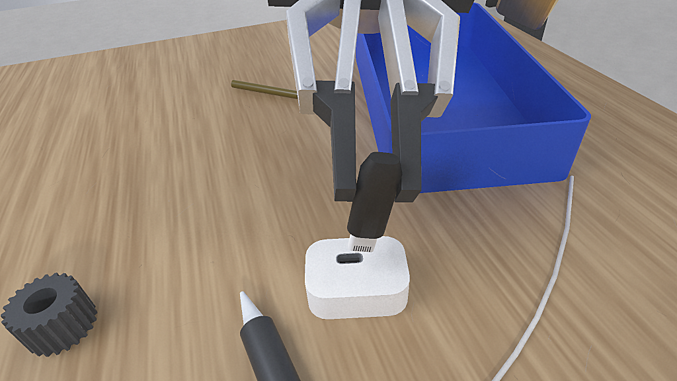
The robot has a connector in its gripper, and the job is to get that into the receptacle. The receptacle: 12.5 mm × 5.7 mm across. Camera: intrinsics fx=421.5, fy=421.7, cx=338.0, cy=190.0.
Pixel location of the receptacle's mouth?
[349, 258]
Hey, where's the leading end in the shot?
[360, 247]
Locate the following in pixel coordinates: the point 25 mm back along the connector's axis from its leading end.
[371, 208]
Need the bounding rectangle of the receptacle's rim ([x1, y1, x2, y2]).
[336, 253, 362, 263]
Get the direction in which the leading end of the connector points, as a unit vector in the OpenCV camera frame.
[-0.14, 0.75, 0.64]
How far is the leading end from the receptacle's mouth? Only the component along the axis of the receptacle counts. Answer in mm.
15.1 mm
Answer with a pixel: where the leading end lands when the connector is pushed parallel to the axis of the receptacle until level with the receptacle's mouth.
[361, 268]
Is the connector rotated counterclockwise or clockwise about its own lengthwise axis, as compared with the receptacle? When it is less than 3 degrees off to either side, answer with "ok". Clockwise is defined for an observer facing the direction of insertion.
ok
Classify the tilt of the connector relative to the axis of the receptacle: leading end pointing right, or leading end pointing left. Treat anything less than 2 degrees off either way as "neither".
Left
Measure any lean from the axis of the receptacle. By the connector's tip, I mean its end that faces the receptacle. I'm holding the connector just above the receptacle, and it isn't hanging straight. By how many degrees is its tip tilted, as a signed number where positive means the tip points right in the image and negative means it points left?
-11°
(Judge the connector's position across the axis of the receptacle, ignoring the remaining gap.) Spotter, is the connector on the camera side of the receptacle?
Yes
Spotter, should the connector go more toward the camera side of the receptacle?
No
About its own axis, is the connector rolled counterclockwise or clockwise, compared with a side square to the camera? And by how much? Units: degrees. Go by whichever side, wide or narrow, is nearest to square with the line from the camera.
15 degrees counterclockwise
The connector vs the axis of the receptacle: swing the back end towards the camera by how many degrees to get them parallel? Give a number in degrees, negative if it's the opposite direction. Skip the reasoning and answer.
1
